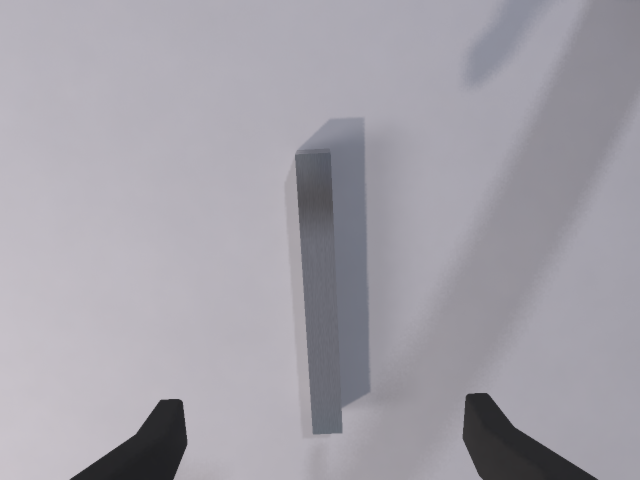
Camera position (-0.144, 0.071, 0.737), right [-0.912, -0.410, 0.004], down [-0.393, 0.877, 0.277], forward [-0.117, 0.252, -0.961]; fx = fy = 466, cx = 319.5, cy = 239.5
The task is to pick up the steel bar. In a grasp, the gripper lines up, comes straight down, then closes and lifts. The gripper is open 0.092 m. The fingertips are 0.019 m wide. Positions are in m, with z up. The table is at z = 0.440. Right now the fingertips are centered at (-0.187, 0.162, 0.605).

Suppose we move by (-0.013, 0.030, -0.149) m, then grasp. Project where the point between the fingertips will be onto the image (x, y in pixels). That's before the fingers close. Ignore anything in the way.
(320, 316)

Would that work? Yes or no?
Yes

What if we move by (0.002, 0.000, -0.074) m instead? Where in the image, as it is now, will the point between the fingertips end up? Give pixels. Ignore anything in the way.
(319, 320)

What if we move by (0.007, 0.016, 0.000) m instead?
(287, 450)

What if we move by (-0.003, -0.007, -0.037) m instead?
(338, 349)

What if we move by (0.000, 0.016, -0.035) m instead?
(307, 396)
